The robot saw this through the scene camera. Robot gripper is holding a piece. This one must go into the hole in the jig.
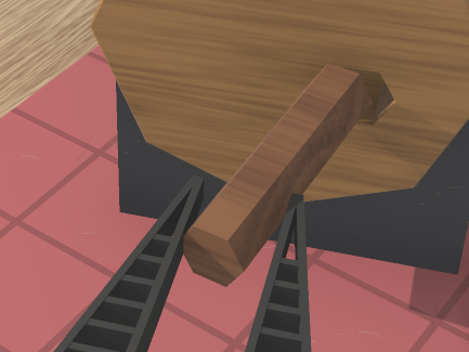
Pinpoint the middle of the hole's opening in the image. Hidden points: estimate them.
(357, 96)

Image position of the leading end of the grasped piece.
(341, 91)

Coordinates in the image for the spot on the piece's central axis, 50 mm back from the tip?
(266, 185)

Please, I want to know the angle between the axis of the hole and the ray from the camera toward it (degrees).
38°

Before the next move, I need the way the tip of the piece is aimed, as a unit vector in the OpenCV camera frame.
[0.53, -0.54, 0.65]

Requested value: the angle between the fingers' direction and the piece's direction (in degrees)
17°

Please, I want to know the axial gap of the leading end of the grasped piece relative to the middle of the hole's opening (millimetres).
3.1 mm

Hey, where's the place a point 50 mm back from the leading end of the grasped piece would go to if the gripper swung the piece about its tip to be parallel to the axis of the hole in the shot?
(315, 196)

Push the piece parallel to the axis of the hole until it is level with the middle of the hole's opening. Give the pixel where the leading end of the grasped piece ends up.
(343, 85)

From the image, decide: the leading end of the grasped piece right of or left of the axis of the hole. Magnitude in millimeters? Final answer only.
left, 4.9 mm

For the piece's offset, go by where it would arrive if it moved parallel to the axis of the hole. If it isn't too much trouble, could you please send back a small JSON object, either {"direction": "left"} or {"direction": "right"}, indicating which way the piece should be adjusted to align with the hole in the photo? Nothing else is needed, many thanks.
{"direction": "right"}

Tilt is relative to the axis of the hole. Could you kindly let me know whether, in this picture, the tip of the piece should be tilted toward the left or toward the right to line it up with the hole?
The tip should be tilted toward the left.

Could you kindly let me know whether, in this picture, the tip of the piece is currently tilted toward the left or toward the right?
The tip is tilted toward the right.

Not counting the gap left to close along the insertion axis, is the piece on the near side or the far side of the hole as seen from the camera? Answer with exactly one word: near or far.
near

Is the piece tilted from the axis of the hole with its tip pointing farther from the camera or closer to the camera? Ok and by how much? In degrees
closer, 3°

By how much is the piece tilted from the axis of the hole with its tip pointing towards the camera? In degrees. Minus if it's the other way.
+3
